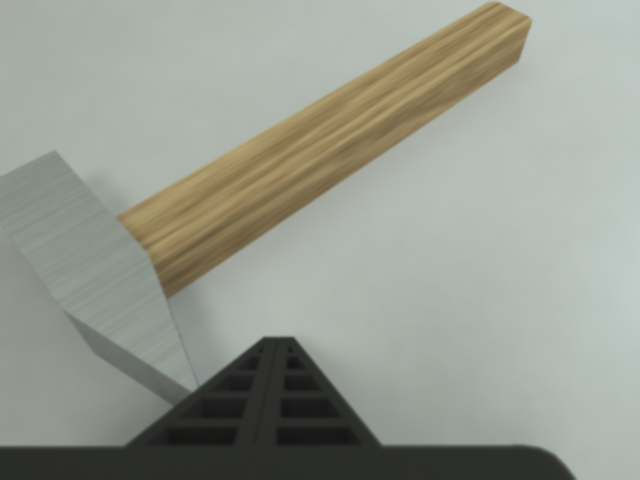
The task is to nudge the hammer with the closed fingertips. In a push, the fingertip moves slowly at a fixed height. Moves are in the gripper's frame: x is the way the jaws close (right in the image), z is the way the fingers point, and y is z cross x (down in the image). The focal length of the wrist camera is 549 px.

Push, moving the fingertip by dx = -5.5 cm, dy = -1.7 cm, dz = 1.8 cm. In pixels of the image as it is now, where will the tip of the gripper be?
(102, 274)

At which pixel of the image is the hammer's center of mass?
(129, 250)

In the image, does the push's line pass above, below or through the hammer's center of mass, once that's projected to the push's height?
Below it

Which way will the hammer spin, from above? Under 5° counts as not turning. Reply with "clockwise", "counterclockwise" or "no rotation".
clockwise
